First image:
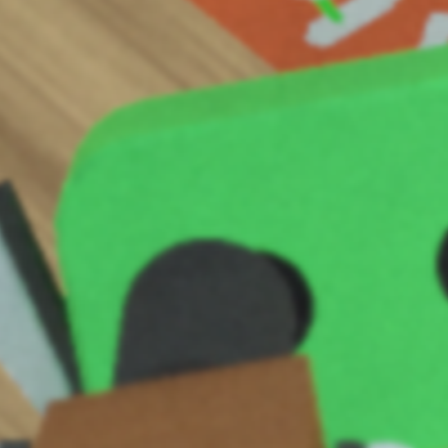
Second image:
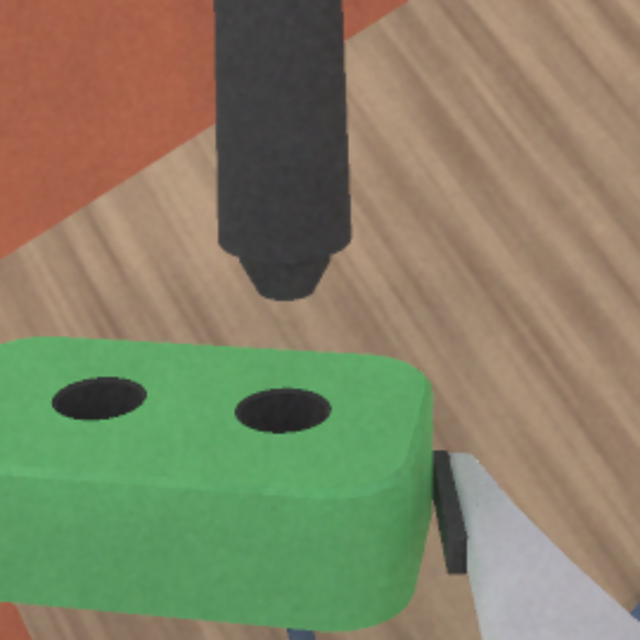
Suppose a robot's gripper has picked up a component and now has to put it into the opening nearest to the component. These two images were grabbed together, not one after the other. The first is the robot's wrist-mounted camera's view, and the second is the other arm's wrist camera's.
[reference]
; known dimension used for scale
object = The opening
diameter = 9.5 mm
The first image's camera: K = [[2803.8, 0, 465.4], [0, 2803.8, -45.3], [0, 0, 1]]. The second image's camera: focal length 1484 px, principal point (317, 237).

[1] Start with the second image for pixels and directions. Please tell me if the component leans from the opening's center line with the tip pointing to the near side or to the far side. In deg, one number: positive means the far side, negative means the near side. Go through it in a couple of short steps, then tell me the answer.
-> If it were straight, the component would be seen about 67° from end-on
It's seen about 67° from end-on
Its rear end leans 67 - 67 = 0°
=> 0
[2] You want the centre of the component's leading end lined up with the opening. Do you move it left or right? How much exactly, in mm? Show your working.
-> Tip at (286, 289), opening at (283, 410)
Gap along the axis ≈ 16.6 mm
Pushed straight in, it lands at (291, 436)
Its miss has a component of 7.6 px right
Scale that way ≈ 9.5 px/mm
Offset = 7.6 / 9.5 = 0.8 mm
=> left, 0.8 mm
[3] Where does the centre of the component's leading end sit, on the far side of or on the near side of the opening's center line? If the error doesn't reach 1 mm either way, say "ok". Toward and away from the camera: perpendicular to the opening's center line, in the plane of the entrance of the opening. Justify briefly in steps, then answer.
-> The second image: tip at (286, 289), opening at (283, 410)
The first image: tip at (210, 302), opening at (253, 308)
Let g be the gap along the axis, d the offset away from the second image's camera, and s the offset to the right in the second image
s ≈ 0.8 mm
In the second image it looks 11.9 mm out along the axis: 0.89 g + 0.46 d = 11.9
In the first image it looks -0.4 mm out along the axis: 0.27 g + 0.87 d + 0.41 s = -0.4
Solving: g = 16.4 mm, d = -5.9 mm
=> near side
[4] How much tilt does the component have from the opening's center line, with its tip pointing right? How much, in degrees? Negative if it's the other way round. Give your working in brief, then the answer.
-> Tip at (286, 289)
20 mm back along its center line: (280, 95)
If it were straight, that would be at (278, 94)
The difference has a component of 1.9 px right
At about 10.58 px/mm, that's 1.9 / 10.58 = 0.2 mm
Its rear end leans asin(0.2 / 20) = 1° that way, so its tip points left
=> -1
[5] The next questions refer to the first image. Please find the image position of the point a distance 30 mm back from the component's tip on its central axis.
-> (194, 424)
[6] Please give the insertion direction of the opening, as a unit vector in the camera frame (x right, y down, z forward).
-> [-0.06, -0.15, 0.99]
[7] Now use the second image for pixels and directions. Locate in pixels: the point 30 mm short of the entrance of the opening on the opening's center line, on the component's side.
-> (272, 142)
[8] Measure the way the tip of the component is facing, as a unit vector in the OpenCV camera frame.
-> [0.02, 0.93, 0.36]
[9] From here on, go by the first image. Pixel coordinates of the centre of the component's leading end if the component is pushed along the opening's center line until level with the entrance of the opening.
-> (215, 248)
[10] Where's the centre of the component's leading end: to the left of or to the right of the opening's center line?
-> left
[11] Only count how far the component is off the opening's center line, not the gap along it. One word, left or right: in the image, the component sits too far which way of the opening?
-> left
